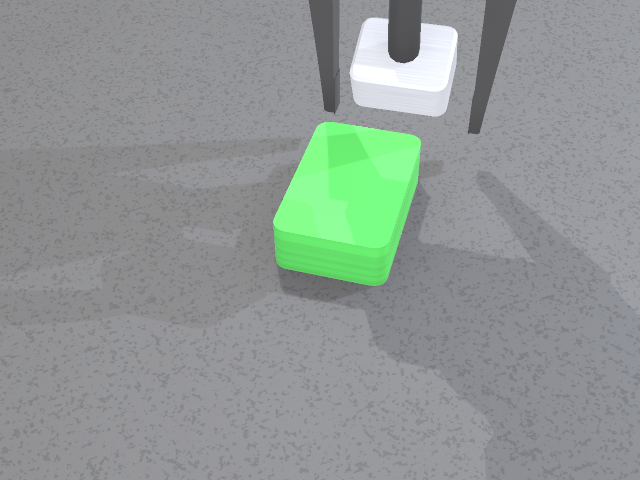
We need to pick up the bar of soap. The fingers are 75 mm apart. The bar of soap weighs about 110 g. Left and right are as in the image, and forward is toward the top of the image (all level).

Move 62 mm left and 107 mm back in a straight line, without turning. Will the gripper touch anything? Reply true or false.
true
